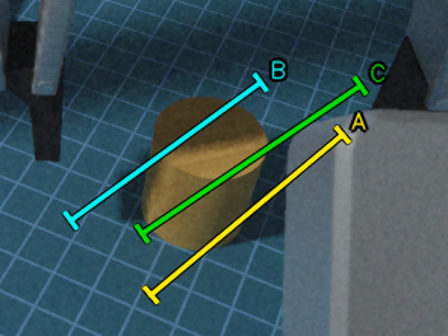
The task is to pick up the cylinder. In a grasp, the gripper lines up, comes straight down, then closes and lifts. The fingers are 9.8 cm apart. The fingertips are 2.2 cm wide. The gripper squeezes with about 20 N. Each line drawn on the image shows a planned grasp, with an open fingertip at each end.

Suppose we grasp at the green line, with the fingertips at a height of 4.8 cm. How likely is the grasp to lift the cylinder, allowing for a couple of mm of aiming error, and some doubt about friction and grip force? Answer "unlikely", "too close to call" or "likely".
unlikely
